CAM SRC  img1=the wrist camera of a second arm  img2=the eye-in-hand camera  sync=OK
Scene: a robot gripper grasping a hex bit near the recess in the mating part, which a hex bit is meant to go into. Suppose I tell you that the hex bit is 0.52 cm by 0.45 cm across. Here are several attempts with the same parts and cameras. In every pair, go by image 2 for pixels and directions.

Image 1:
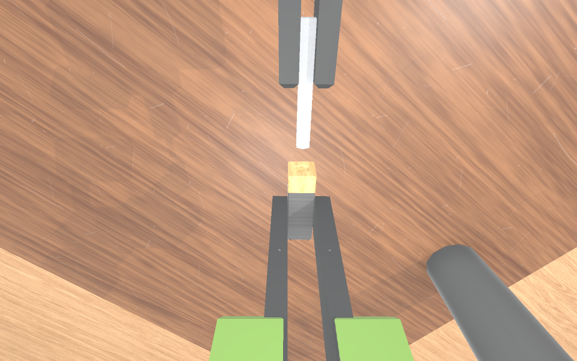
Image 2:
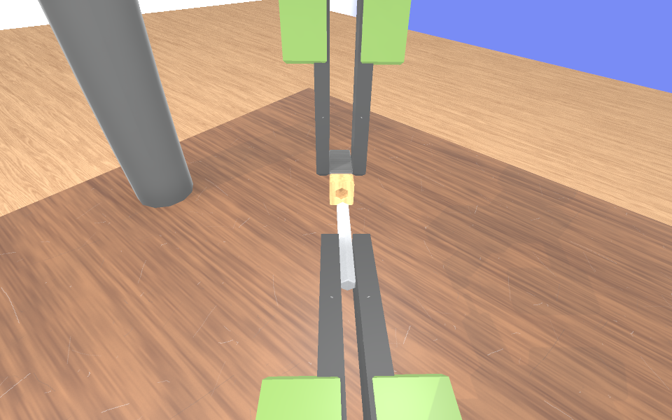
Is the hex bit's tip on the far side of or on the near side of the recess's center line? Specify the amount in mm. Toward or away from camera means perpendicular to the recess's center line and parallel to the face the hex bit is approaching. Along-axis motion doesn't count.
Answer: 0.0 mm
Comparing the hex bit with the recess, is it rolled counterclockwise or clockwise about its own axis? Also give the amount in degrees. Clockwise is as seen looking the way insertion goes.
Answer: 0°
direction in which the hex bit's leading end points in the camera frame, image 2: [-0.02, -0.61, 0.79]

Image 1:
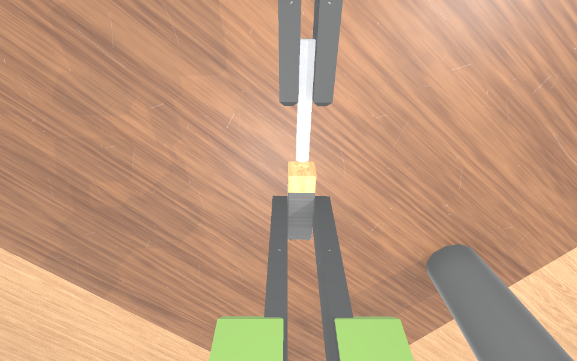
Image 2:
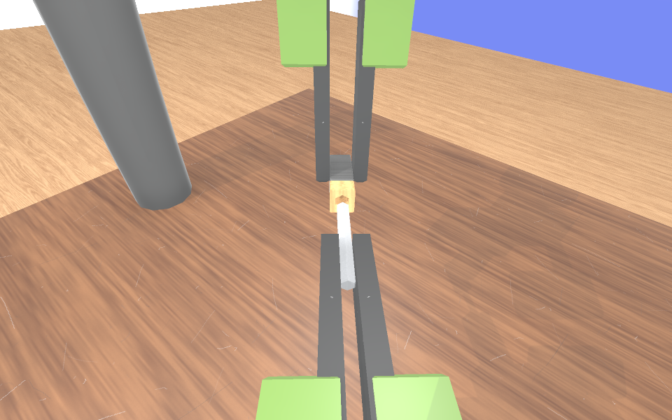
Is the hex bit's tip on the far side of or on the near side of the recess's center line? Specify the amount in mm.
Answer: near side, 0.1 mm
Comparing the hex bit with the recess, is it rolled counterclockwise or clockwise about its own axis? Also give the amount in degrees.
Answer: 0°
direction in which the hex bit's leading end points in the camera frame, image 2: [-0.02, -0.61, 0.79]

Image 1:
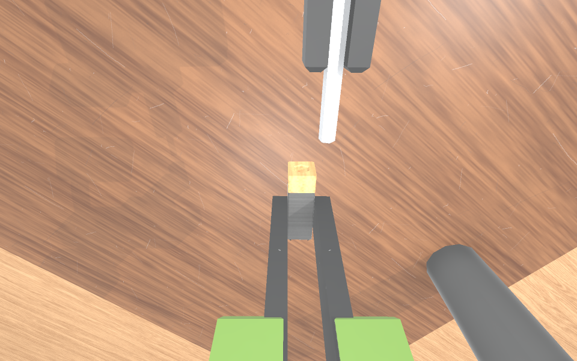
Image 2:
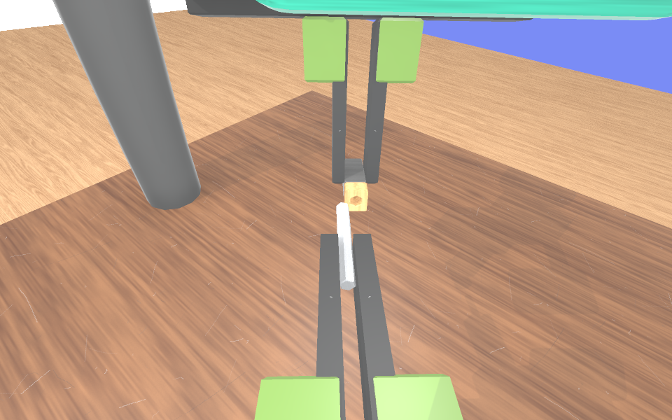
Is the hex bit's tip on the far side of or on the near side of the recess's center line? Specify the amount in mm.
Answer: near side, 8.5 mm
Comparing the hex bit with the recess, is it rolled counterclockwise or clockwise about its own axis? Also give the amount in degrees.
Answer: counterclockwise, 14°
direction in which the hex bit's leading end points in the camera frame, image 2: [-0.02, -0.61, 0.79]

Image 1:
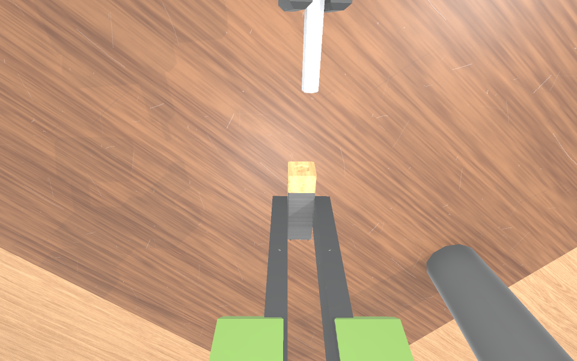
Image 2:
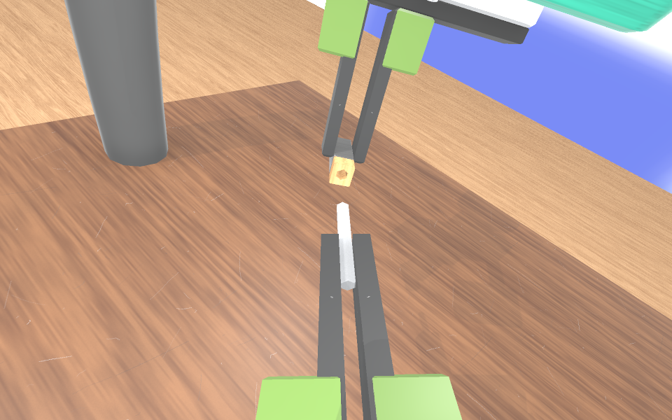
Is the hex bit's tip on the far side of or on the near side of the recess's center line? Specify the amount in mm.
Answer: near side, 2.2 mm
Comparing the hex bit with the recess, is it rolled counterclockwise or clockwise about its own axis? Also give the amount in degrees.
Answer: counterclockwise, 13°
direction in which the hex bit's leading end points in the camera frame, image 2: [-0.02, -0.61, 0.79]
